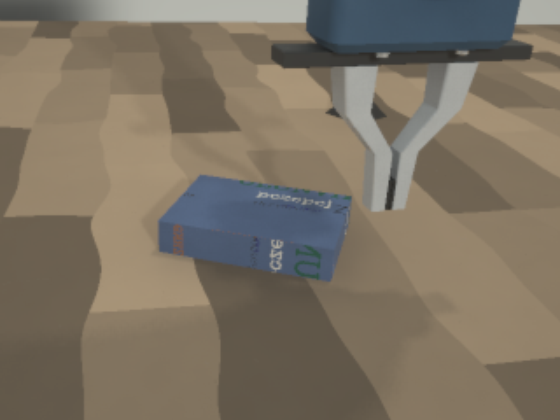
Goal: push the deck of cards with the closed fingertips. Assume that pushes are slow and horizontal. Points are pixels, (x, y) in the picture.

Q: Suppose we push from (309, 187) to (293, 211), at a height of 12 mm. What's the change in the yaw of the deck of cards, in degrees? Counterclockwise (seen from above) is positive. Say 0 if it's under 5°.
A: -14
